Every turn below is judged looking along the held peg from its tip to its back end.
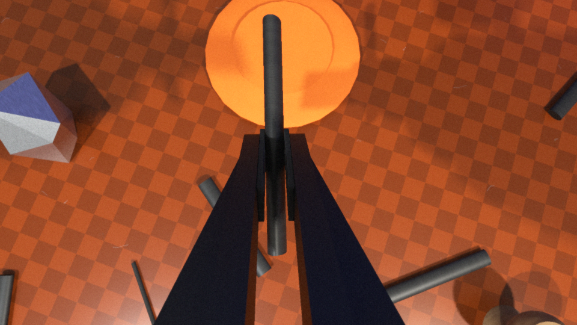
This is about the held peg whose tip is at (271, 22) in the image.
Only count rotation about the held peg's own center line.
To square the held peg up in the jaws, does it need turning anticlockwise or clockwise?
anticlockwise
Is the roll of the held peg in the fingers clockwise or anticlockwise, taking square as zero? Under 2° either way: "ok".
clockwise
